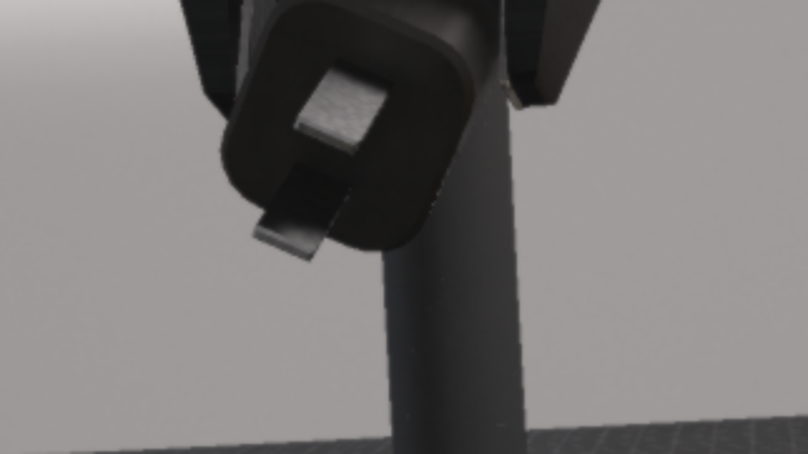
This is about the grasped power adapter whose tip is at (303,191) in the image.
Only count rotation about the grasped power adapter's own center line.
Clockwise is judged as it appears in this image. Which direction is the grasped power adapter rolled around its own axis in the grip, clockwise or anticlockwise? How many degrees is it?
Clockwise, 30°
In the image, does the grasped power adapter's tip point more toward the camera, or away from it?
Toward
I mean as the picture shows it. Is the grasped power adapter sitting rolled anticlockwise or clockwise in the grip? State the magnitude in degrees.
Clockwise, 30°
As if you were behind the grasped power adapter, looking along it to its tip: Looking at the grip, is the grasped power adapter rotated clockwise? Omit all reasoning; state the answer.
No
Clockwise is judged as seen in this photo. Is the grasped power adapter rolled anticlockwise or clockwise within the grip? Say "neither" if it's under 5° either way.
Clockwise
